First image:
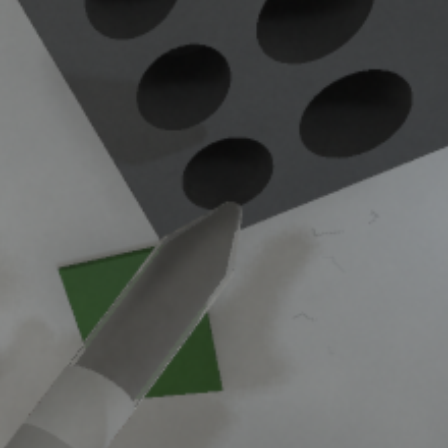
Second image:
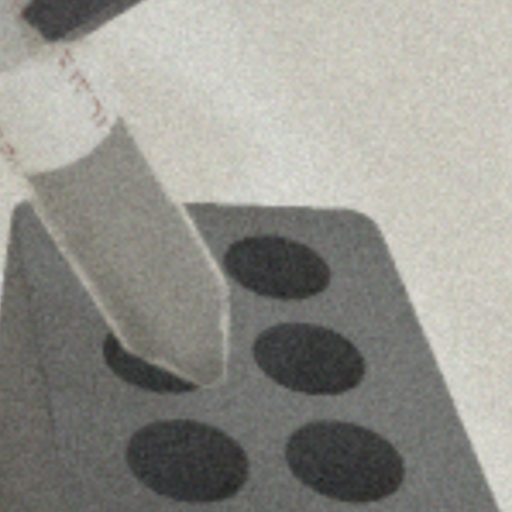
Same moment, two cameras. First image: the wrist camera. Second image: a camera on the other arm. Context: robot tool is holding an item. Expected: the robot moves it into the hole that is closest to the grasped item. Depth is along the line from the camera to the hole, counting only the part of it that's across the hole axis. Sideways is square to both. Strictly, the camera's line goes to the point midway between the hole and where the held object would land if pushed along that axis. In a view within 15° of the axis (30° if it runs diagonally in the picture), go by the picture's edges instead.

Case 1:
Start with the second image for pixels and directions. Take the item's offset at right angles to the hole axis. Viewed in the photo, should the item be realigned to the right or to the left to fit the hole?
Left
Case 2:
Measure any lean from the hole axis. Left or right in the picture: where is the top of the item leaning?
Left
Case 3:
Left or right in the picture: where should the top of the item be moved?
Right
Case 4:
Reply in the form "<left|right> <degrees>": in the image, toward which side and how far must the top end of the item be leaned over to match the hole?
right 29
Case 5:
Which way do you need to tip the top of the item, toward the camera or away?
away
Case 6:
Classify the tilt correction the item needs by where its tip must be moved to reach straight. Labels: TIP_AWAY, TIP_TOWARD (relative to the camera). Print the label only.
TIP_TOWARD
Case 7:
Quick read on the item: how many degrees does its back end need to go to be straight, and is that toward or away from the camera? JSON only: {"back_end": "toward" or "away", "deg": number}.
{"back_end": "away", "deg": 16}
